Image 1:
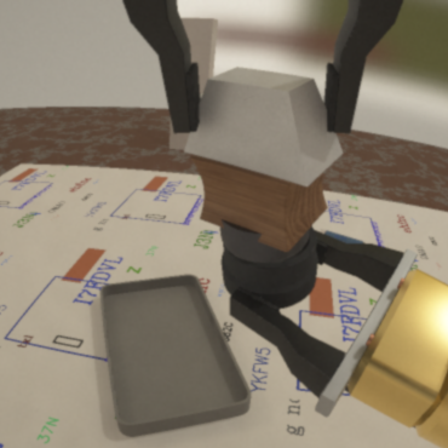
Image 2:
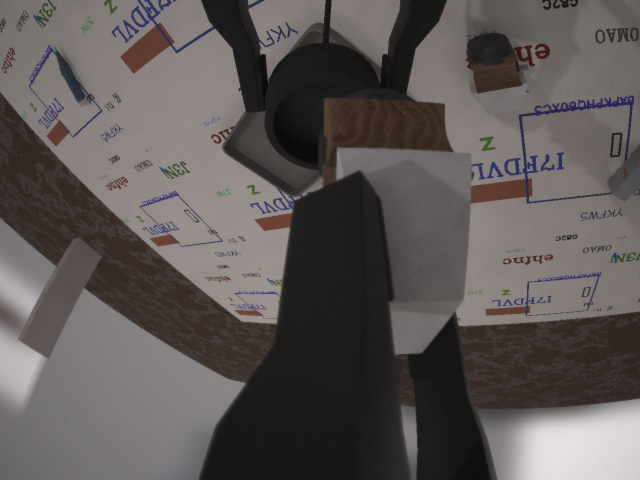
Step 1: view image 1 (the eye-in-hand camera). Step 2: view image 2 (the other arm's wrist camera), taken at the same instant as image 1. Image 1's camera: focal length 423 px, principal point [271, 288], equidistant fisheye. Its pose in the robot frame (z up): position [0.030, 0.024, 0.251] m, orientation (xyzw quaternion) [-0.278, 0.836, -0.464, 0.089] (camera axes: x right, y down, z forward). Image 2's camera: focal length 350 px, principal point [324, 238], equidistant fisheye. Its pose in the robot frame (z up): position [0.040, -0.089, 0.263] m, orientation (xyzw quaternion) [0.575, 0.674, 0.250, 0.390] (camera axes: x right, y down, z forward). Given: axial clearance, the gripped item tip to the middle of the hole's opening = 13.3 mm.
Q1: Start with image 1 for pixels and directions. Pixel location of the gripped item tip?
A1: [265, 234]

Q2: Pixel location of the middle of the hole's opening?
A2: [269, 235]

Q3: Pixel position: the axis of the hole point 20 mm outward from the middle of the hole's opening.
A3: [269, 194]

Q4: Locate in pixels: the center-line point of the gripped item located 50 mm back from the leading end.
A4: [260, 101]

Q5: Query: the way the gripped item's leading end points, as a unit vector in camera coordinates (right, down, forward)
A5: [0.02, 0.70, 0.71]

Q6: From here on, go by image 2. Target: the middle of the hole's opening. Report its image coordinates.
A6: [324, 126]

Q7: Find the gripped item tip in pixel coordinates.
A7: [375, 134]

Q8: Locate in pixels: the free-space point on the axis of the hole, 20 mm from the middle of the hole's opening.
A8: [324, 167]

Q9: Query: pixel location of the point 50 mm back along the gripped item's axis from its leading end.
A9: [398, 297]

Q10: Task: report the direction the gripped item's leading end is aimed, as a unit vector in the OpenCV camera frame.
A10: [0.00, -0.81, 0.59]

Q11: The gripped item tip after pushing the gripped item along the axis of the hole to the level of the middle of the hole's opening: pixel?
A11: [370, 109]

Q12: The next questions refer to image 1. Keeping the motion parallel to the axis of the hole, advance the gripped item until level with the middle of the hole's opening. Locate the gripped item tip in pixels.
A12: [265, 262]

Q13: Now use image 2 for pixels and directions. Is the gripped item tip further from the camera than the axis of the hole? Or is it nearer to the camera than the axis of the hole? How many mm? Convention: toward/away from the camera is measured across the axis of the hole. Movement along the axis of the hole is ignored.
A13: nearer, 5.2 mm

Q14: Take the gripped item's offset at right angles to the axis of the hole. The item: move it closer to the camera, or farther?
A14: Farther

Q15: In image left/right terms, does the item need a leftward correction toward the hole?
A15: Yes

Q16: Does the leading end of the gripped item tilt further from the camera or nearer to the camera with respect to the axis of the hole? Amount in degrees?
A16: nearer, 1°

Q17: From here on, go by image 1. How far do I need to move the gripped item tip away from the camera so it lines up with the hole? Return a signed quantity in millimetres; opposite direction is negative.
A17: 15.8
